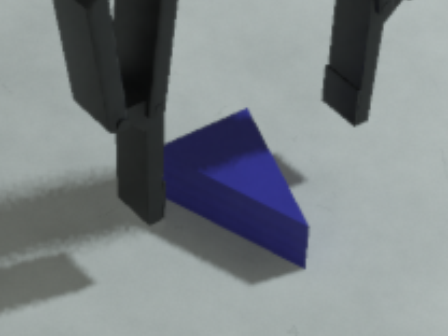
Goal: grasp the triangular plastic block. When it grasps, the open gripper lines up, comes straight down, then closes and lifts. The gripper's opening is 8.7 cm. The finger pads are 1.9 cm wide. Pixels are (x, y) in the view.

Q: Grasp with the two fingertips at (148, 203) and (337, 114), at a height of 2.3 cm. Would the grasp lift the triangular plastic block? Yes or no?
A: No
